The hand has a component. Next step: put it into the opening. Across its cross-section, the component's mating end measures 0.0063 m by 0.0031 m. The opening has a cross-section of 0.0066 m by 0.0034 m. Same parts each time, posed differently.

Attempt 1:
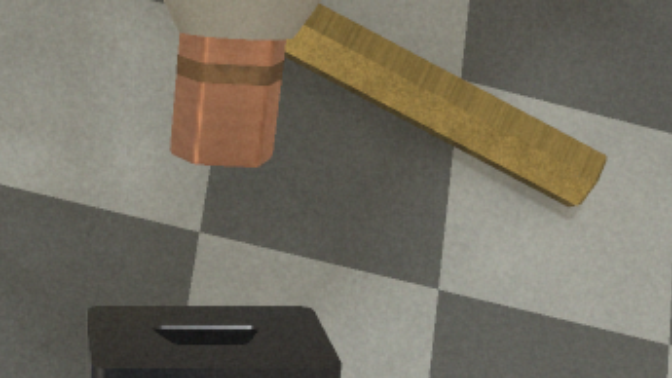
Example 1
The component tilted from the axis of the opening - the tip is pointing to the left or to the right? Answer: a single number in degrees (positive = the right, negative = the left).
-3
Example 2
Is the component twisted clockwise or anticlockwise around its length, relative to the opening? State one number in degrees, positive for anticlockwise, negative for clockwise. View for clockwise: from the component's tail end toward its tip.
0
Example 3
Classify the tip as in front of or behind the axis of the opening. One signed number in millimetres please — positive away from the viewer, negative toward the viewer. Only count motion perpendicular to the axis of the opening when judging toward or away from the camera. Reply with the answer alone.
1.6
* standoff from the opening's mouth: 10.5 mm

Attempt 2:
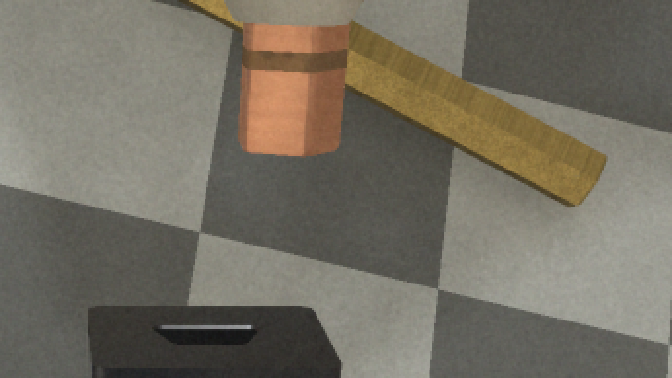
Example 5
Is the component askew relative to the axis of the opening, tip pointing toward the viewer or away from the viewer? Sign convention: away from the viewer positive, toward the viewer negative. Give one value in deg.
-1
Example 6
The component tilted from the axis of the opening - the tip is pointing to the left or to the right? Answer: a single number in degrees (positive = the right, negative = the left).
0
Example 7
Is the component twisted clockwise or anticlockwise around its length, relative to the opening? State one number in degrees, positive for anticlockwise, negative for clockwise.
-24
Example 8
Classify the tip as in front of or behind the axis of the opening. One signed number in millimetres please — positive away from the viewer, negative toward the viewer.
1.9
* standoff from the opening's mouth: 11.1 mm

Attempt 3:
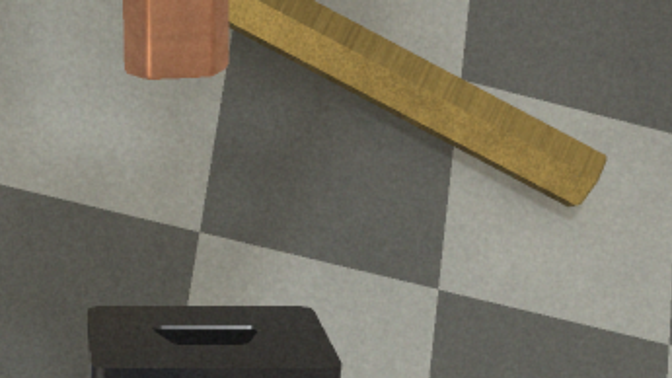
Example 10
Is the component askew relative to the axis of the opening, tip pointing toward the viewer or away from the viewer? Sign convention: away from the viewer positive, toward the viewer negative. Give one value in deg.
0
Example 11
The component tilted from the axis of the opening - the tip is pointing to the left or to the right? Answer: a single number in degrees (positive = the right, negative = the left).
3
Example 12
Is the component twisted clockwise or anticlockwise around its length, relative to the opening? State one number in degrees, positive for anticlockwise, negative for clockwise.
0
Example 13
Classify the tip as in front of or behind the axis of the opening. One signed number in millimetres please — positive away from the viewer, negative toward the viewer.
3.1
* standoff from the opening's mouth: 15.2 mm

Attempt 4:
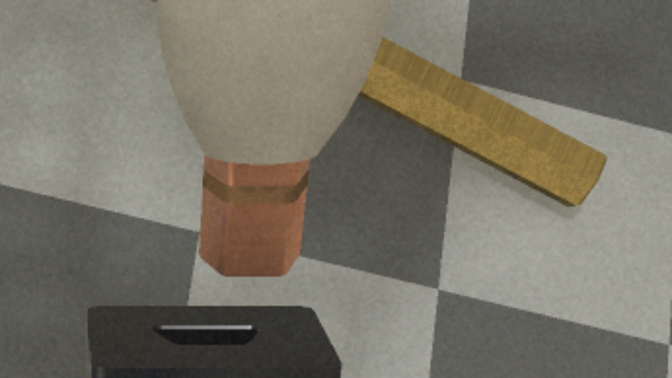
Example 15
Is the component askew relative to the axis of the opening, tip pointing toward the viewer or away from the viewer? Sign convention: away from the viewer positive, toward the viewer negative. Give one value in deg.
9
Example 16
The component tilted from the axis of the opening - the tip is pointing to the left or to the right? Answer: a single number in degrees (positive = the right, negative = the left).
-1
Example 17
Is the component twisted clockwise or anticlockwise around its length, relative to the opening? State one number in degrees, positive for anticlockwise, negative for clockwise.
0
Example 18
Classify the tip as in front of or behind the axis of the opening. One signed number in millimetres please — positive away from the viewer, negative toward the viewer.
0.7
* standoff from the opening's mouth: 4.3 mm

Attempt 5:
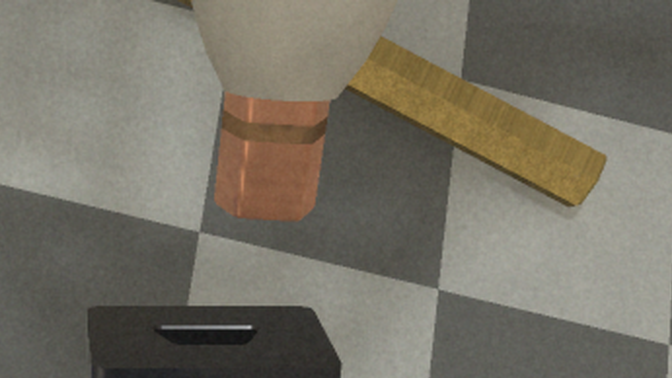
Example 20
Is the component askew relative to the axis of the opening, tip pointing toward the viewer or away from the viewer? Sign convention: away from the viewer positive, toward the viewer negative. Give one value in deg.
3
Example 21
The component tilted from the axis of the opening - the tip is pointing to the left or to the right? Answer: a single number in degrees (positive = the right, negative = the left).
-3
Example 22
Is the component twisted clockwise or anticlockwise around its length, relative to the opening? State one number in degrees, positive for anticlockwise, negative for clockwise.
-3
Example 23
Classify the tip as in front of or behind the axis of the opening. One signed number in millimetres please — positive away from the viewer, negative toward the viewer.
2.6
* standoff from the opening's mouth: 7.2 mm

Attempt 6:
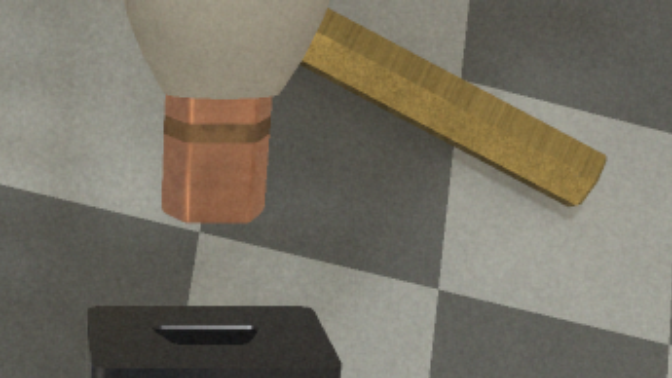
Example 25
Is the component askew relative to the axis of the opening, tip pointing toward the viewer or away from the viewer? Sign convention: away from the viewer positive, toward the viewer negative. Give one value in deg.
0
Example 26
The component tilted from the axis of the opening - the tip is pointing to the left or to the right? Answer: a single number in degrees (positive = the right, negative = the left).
0
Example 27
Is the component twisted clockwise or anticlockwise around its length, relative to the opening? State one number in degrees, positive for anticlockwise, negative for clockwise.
0
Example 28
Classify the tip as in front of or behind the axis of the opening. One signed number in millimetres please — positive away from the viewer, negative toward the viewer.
0.0
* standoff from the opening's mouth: 7.5 mm

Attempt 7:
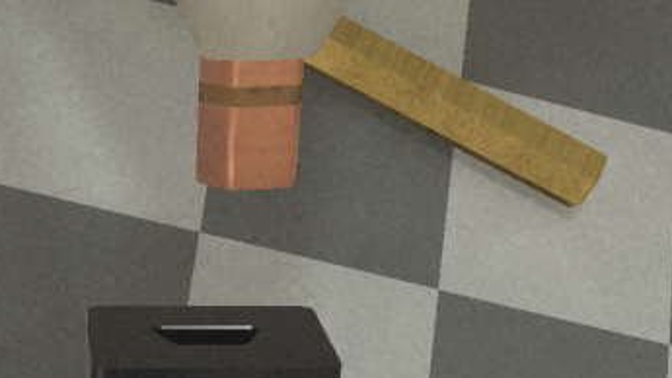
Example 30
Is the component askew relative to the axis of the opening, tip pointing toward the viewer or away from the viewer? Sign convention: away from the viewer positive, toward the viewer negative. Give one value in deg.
-1
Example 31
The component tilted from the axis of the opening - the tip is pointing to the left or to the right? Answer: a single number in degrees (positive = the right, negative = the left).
1
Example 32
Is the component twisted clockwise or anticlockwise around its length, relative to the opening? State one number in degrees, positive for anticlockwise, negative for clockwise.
12
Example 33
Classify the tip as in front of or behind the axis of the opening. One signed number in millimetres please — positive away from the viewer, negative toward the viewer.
-0.1
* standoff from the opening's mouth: 9.5 mm

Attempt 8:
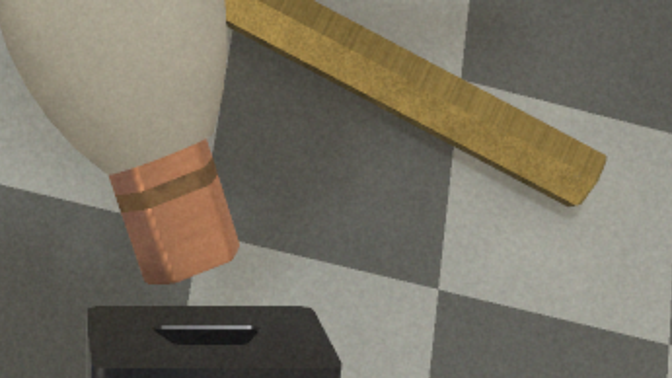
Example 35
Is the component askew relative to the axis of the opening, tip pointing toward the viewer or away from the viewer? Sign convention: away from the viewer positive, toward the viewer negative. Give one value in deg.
-4
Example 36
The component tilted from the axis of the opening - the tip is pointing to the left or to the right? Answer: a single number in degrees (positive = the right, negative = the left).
21
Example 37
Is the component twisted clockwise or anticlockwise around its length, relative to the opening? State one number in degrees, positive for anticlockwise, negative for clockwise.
8
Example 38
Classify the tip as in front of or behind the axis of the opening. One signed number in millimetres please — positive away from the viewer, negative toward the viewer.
-0.8
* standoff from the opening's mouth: 4.5 mm
